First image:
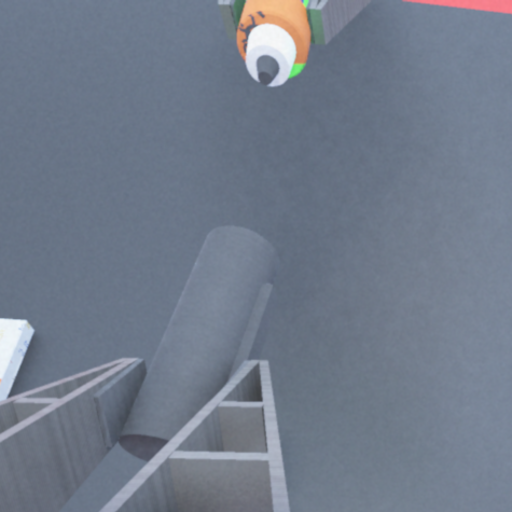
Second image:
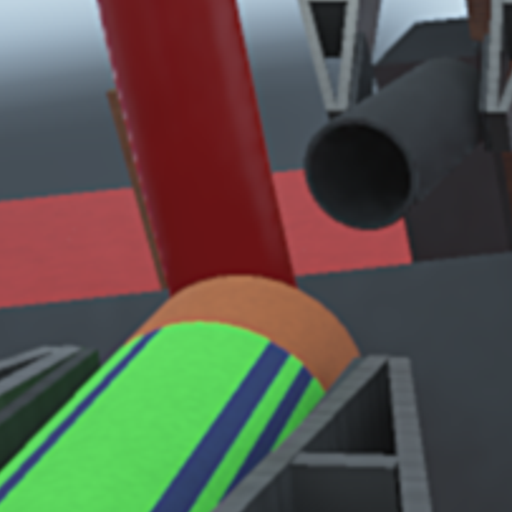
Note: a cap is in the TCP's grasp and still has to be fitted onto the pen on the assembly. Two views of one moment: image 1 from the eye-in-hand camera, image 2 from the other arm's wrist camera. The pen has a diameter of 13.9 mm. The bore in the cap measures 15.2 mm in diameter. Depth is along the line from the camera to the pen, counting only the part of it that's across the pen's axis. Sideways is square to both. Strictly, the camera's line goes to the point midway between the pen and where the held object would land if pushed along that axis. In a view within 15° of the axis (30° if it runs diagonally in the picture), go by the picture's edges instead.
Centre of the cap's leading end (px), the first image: (243, 252)
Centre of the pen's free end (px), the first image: (265, 78)
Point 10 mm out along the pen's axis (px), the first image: (259, 100)
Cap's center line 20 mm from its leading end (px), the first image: (216, 321)
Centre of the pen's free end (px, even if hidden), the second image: (290, 327)
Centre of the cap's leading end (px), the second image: (360, 174)
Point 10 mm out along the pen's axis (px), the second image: (311, 296)
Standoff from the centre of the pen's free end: 0.0656 m
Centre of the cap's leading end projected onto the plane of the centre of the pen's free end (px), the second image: (243, 326)
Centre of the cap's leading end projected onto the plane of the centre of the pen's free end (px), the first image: (281, 78)
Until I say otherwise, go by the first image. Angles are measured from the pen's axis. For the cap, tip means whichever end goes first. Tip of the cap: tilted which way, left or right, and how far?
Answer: 7° to the right
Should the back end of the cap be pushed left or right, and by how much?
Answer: Right, 7°
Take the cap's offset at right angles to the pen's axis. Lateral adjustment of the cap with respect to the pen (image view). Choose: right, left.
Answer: Left
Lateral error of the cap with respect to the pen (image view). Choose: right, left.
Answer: Right
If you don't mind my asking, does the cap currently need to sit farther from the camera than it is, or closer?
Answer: farther
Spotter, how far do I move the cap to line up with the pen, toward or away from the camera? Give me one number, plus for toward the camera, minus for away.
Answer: -2.0 mm
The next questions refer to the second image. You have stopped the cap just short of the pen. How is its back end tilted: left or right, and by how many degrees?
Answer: Right, 7°
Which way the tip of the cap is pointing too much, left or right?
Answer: It points too much to the left.
